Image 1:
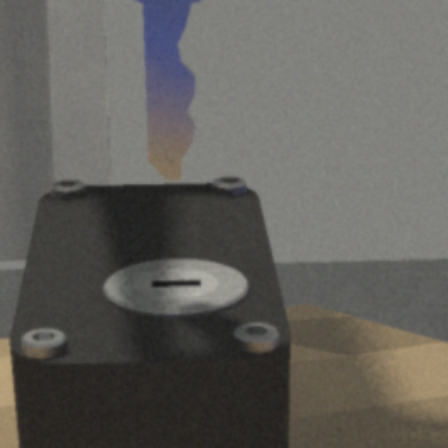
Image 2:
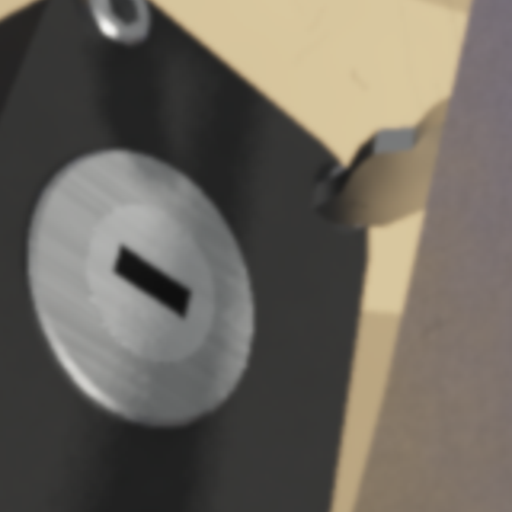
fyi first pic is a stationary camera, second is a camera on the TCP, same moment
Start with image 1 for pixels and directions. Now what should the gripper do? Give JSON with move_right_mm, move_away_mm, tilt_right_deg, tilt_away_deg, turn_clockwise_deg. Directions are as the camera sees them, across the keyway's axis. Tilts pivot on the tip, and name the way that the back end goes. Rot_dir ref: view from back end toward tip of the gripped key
{"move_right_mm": 0.0, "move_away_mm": 0.1, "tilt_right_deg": 0, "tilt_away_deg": 0, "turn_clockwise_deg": 0}
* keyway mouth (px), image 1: [176, 283]
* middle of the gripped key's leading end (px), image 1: [173, 177]
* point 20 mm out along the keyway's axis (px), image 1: [172, 163]
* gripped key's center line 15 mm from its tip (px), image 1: [170, 80]
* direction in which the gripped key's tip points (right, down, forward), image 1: [0.00, 0.88, 0.47]
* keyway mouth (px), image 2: [152, 282]
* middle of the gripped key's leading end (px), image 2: [324, 204]
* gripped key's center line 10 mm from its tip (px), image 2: [426, 157]
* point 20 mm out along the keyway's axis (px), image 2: [347, 194]
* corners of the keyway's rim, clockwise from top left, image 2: [120, 243], [192, 291], [184, 320], [111, 272]
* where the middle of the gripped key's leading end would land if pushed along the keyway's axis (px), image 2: [153, 281]
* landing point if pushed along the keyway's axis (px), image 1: [176, 284]
